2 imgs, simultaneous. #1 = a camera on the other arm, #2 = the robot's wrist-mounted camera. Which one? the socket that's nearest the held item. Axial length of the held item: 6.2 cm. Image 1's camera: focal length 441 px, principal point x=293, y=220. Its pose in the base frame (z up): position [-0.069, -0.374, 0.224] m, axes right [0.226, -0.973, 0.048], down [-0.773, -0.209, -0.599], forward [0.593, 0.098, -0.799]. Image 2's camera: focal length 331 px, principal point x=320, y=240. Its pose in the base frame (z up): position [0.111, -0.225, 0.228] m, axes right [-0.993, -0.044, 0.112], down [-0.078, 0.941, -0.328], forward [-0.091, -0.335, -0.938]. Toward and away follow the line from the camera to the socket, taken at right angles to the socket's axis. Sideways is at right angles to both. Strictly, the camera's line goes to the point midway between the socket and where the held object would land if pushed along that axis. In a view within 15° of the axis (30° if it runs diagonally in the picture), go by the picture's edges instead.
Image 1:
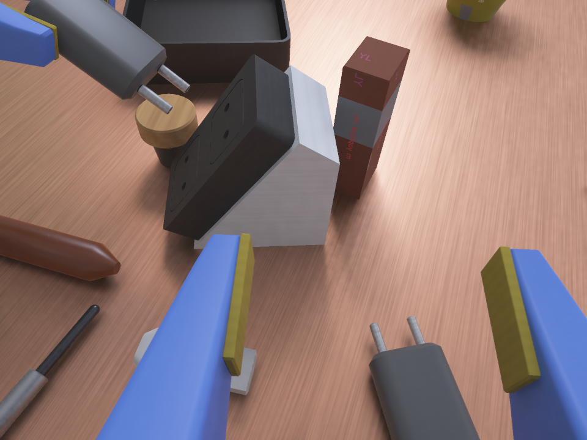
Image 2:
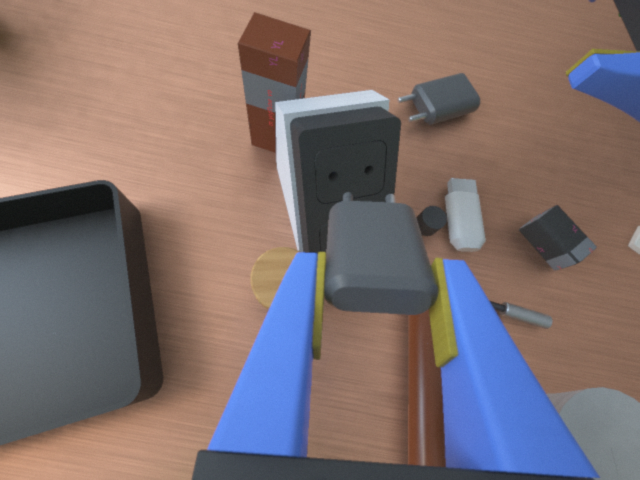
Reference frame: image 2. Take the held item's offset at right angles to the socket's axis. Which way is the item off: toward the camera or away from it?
Away from the camera, 1 mm.
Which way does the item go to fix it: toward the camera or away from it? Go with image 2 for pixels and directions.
Toward the camera, 1 mm.
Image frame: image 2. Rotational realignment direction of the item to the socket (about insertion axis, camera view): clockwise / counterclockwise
counterclockwise
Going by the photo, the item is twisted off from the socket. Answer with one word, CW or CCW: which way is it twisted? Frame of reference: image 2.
CW
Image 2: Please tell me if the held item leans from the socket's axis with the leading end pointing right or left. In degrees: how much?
Right, 16°
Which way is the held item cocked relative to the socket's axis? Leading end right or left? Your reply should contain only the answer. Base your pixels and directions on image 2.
Right
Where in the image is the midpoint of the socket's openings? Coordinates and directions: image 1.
x=226, y=121
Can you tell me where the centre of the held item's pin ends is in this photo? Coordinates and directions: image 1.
x=179, y=100
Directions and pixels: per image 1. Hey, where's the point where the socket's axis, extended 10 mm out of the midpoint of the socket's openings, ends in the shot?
x=207, y=111
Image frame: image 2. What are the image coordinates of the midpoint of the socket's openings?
x=351, y=173
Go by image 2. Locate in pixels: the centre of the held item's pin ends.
x=369, y=196
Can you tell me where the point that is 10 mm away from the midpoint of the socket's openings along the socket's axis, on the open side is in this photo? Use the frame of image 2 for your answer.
x=358, y=182
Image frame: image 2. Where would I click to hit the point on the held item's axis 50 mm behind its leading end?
x=377, y=273
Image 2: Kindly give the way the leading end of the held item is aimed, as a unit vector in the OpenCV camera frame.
[0.06, -0.61, 0.79]
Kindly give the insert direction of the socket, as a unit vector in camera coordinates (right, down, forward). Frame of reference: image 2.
[-0.27, -0.57, 0.78]
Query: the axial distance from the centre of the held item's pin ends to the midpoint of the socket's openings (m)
0.023 m
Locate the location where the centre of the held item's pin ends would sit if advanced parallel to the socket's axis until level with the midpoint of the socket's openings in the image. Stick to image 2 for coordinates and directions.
x=351, y=175
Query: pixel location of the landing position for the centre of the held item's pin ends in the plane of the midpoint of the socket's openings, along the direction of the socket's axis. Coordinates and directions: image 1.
x=225, y=122
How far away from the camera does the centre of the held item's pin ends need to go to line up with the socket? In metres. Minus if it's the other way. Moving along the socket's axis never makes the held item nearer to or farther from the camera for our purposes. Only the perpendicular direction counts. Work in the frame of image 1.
-0.001
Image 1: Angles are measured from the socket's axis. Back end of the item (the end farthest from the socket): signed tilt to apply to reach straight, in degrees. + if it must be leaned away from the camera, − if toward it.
-16°
